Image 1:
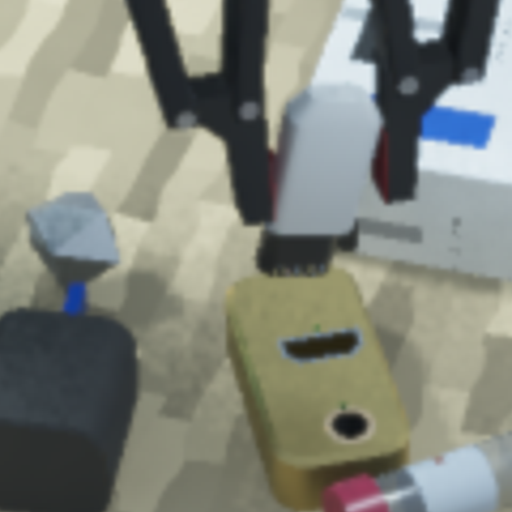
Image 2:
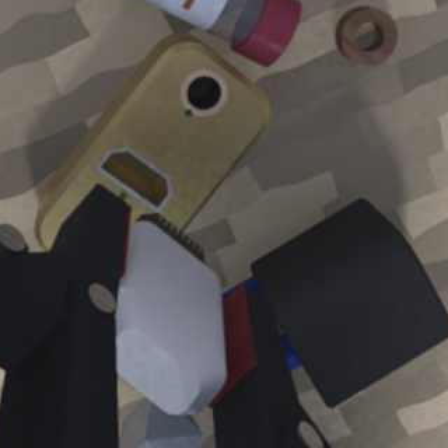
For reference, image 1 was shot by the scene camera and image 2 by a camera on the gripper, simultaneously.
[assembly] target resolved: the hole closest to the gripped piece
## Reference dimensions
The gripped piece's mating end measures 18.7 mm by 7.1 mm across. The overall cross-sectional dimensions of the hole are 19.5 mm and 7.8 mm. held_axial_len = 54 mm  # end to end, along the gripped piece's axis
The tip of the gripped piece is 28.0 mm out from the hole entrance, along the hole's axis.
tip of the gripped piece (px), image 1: (293, 269)
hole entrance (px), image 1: (322, 346)
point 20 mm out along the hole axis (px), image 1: (323, 289)
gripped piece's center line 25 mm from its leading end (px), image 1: (313, 190)
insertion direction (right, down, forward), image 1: [0.03, 0.68, 0.74]
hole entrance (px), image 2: (138, 176)
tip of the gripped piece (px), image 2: (171, 242)
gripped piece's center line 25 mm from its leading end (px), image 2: (164, 288)
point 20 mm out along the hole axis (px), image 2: (144, 206)
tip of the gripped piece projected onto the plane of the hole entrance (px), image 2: (158, 195)
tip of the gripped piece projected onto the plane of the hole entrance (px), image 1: (292, 349)
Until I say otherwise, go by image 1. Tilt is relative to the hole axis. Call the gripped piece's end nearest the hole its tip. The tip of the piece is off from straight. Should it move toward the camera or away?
away
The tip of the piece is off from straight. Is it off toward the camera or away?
toward
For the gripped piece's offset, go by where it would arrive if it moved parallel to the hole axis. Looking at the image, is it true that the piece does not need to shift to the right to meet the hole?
No
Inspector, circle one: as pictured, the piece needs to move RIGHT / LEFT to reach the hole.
Right
